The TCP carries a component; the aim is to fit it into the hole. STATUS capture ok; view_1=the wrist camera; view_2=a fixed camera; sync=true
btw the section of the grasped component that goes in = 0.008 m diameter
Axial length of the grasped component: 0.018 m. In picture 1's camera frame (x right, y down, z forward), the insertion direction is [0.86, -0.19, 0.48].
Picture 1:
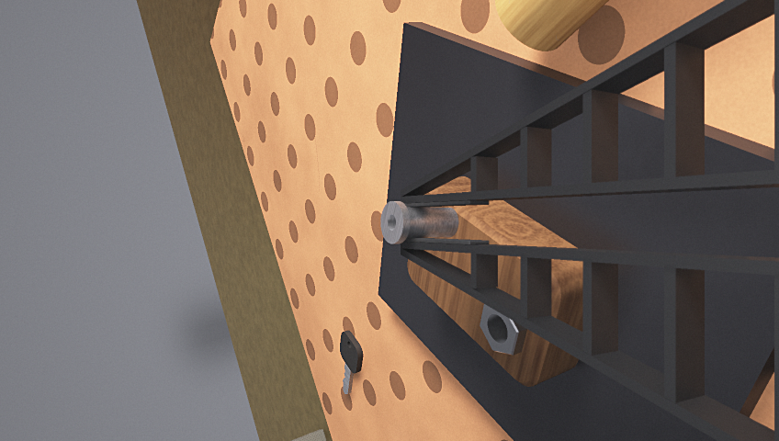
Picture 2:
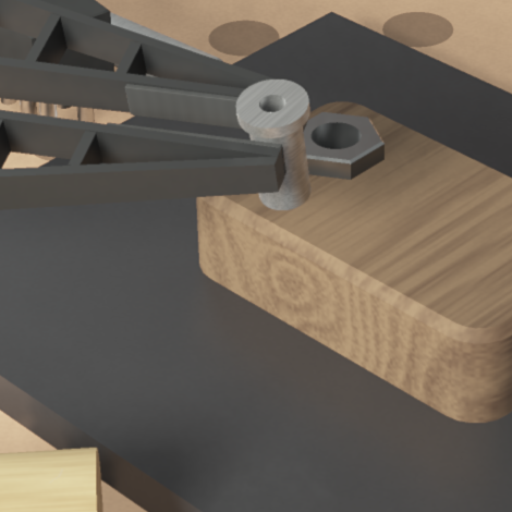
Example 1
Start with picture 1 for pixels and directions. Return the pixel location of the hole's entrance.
[497, 328]

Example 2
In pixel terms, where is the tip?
[449, 222]

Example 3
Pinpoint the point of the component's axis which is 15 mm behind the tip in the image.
[402, 222]

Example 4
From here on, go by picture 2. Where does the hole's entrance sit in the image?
[335, 135]

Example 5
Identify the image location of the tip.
[285, 192]

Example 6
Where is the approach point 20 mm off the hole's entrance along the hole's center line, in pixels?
[335, 31]

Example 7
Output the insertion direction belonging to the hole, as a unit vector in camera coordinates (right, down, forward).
[0.02, 0.84, 0.54]

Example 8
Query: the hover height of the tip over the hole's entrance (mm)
9.8 mm

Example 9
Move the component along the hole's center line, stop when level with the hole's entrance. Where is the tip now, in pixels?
[286, 244]

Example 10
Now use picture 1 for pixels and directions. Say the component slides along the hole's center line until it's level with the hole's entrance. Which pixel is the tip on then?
[477, 215]

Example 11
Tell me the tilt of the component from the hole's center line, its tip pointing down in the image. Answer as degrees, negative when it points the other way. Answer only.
+10

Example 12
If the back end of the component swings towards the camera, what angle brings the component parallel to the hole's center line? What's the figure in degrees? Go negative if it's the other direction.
-5

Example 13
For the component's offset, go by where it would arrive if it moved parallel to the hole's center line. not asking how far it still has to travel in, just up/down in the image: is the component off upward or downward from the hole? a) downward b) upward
b

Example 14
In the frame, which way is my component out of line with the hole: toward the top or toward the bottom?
top
